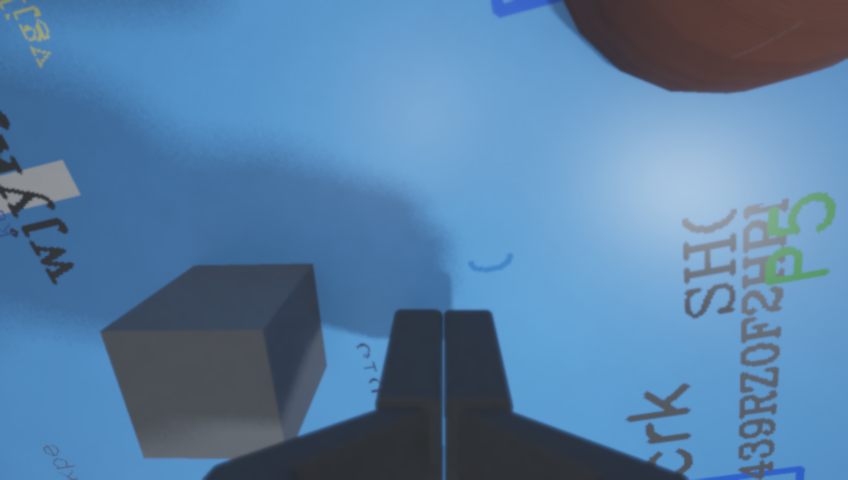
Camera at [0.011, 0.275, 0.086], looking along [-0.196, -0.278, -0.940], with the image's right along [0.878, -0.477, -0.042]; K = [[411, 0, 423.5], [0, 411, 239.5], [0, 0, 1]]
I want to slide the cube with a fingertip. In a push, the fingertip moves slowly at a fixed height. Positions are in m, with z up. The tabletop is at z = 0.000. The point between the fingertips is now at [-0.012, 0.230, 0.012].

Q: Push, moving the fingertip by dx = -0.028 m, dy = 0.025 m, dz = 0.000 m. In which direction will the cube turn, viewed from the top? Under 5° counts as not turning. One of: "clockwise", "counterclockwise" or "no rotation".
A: counterclockwise
